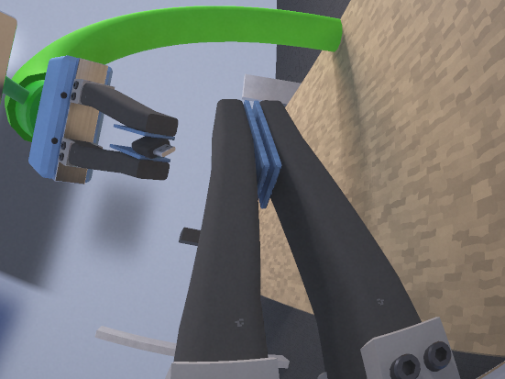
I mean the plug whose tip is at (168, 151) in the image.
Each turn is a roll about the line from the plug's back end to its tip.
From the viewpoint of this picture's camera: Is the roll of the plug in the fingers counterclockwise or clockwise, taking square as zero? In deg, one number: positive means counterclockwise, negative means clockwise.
31
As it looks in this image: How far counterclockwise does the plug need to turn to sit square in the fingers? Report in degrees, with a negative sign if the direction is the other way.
-31
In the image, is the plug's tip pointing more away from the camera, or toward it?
Toward
